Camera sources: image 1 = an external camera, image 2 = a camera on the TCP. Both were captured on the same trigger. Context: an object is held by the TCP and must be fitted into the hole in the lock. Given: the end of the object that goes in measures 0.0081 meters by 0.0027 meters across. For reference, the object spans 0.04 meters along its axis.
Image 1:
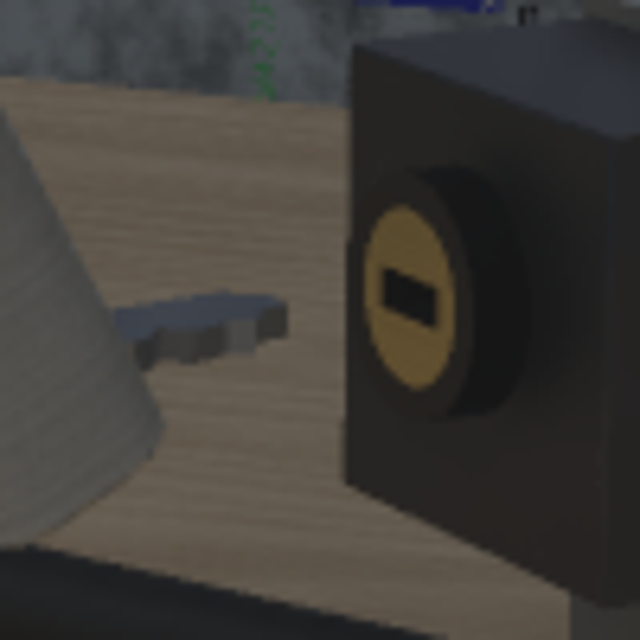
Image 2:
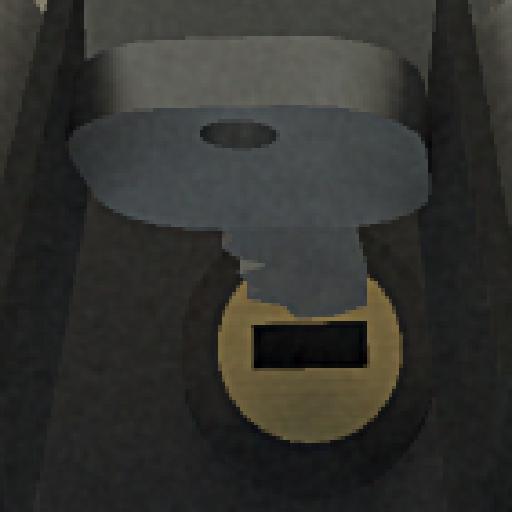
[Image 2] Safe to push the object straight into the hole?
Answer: No. Tilt the object's back end 6.6° right, pivoting on its tip. Turn it 3.0° counterclockwise, as seen from its back end. Then slide it straight in.
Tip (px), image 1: [278, 316]
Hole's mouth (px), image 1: [409, 297]
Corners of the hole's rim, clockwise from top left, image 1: [381, 264], [438, 287], [437, 330], [381, 306]
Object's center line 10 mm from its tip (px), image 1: [171, 334]
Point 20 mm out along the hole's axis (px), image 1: [183, 327]
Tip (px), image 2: [312, 298]
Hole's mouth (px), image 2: [309, 345]
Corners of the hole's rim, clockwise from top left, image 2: [251, 324], [366, 320], [368, 366], [252, 370]
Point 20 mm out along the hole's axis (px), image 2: [312, 264]
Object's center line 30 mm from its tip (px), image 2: [255, 143]
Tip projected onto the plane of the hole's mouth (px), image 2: [310, 343]
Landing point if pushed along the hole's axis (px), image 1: [408, 299]

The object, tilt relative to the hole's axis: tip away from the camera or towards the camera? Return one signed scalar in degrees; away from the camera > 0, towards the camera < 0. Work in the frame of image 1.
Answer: 6.4

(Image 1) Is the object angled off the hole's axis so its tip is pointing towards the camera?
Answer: No

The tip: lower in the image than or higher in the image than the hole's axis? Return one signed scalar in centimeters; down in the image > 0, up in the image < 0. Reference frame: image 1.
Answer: 0.01
